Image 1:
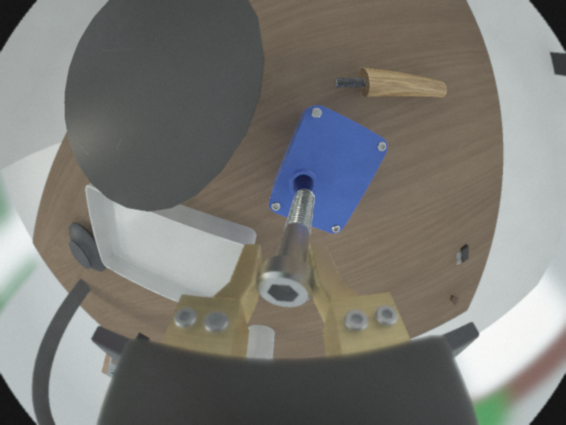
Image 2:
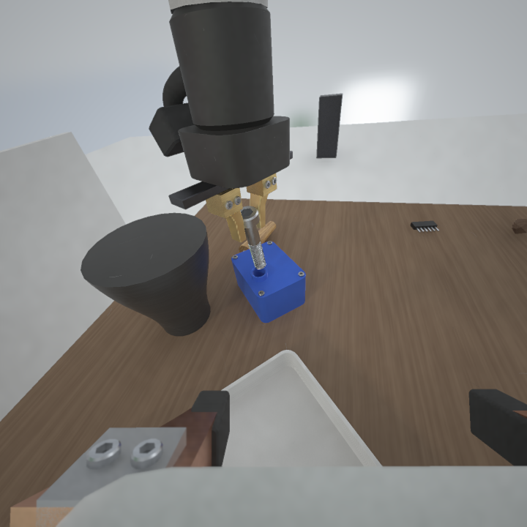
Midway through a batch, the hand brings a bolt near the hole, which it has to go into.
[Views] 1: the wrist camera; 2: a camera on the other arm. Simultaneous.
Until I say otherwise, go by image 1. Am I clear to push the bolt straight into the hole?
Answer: Not yet. Swing the bolt's rear end 9 deg right and 2 deg closer to the camera, pivoting on its tip. Shift the bolt 3.5 mm closer to the camera. Then guide it straight in.
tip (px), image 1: (304, 197)
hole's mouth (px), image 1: (303, 185)
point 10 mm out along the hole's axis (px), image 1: (304, 191)
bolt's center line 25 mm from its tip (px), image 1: (299, 221)
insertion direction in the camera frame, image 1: [0.04, -0.47, 0.88]
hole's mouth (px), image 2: (258, 271)
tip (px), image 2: (260, 265)
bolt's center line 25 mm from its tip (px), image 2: (255, 248)
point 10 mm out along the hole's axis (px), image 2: (257, 264)
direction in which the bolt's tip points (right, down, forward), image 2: [0.15, 0.63, 0.76]
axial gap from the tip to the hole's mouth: 11.2 mm
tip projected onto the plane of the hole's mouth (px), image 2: (261, 272)
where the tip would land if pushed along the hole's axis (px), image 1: (303, 190)
